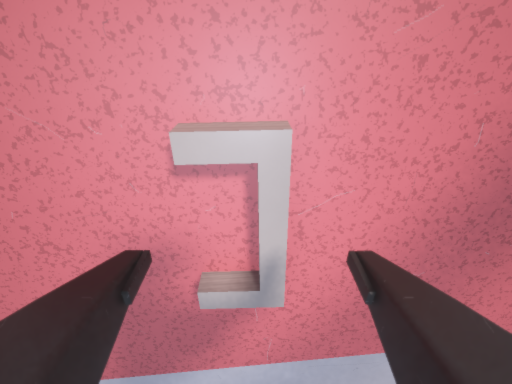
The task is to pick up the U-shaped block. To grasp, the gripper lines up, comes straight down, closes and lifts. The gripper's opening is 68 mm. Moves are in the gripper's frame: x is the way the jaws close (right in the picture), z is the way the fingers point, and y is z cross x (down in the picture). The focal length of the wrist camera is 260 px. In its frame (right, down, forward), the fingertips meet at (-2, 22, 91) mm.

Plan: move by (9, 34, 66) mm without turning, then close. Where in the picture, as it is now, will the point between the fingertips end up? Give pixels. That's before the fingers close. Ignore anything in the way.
(264, 225)

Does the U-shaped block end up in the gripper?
Yes

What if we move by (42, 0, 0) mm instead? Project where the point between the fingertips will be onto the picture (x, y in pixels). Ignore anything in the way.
(369, 255)

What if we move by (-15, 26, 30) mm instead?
(220, 253)

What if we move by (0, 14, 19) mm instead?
(250, 250)
